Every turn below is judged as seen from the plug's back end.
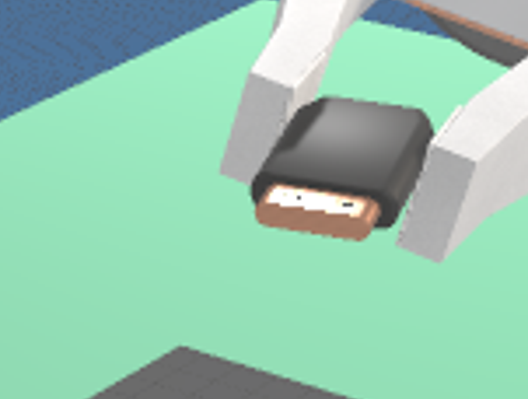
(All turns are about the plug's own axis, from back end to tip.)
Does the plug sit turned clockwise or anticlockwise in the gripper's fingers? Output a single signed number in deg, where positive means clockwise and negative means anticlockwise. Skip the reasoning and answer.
+13
